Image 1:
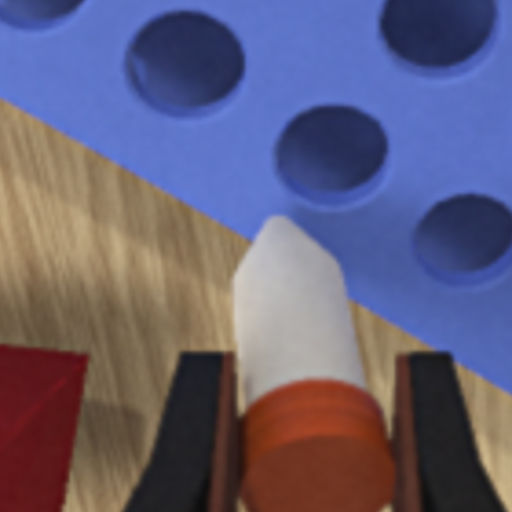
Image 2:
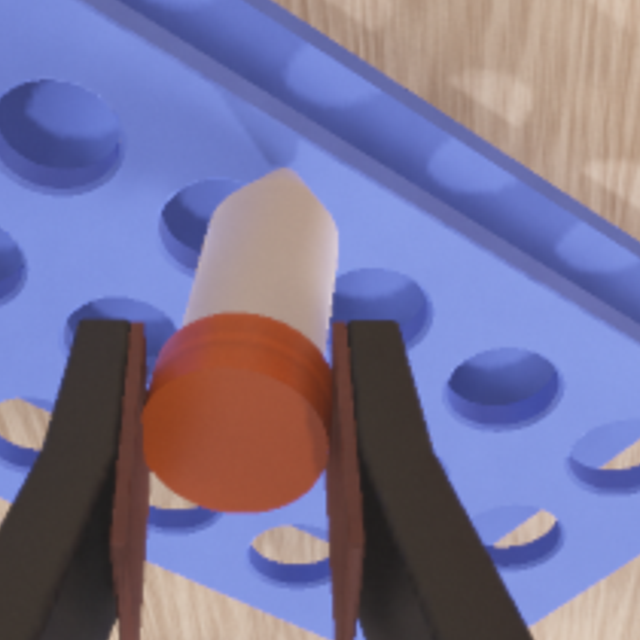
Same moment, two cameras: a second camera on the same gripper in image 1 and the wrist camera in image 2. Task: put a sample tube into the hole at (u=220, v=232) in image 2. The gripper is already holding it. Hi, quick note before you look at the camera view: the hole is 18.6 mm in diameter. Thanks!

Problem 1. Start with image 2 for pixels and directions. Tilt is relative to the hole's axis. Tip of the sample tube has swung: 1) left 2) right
2
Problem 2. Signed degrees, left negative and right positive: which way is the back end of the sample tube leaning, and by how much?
-6°
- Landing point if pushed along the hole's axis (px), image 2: (284, 172)
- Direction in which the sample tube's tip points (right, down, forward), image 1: [-0.13, -0.72, 0.68]
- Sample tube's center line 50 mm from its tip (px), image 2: (241, 400)
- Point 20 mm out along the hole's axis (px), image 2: (215, 324)
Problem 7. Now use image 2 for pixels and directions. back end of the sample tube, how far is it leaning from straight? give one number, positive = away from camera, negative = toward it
-7°
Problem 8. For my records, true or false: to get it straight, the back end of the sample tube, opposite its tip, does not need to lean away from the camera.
False
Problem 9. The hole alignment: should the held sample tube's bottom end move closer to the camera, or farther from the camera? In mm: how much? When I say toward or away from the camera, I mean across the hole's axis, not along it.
Farther, 11.5 mm
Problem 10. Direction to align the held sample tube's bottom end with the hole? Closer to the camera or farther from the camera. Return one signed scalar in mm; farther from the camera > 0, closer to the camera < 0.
11.5
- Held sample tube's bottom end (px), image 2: (284, 181)
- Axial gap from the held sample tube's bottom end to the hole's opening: 2.1 mm
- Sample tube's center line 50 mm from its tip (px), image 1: (312, 446)
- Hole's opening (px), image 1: (333, 158)
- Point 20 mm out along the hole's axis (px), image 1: (337, 218)
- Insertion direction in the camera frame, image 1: [-0.03, -0.63, 0.78]
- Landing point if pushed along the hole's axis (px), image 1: (278, 219)
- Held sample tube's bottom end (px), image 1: (277, 225)
